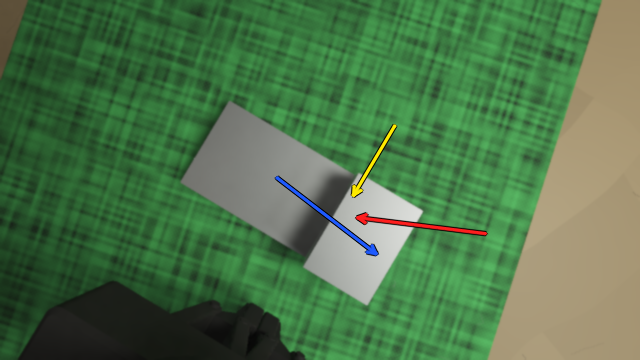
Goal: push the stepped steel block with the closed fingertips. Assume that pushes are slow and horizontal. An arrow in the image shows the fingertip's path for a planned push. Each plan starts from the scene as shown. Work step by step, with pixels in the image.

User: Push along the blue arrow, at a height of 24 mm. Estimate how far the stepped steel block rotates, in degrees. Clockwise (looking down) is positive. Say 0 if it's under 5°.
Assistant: Center of mass: [323, 212]
Path: [277, 177] to [376, 253]
The line of the push goes through the center of mass.
That leaves almost no lever to turn it.
Answer: 0

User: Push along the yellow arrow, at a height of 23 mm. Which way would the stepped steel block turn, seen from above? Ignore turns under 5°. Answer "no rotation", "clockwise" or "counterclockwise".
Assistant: Center of mass: [323, 212]
Path: [394, 125] to [353, 195]
Looking along the push, its line passes 9 mm left of the center of mass.
Pushing on the left turns it clockwise.
Answer: clockwise
